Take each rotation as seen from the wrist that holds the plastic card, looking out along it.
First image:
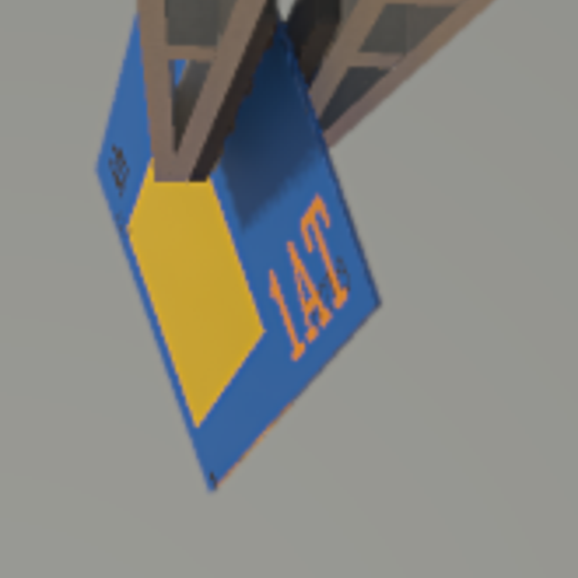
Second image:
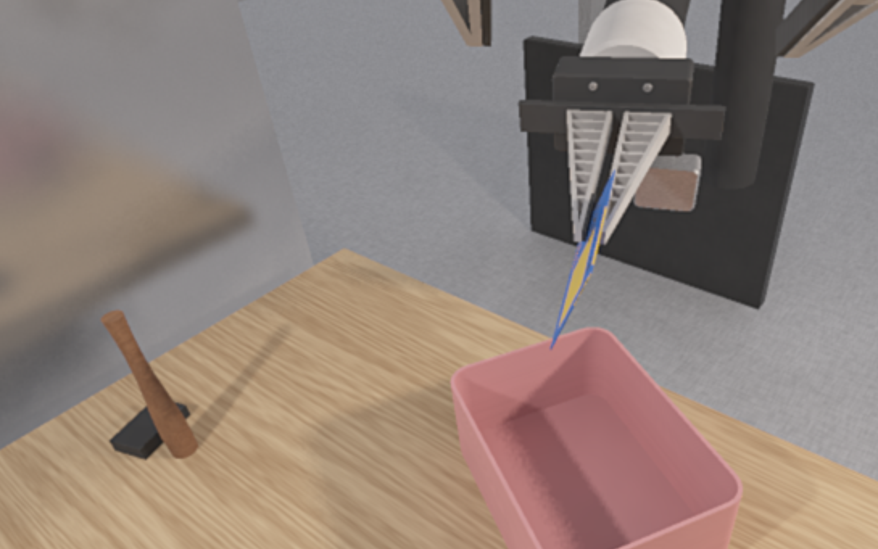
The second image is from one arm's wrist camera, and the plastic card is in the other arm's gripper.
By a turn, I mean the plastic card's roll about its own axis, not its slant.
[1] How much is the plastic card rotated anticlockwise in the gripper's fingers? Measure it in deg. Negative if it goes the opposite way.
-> +21
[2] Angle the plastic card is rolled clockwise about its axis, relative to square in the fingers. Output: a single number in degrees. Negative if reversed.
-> -21
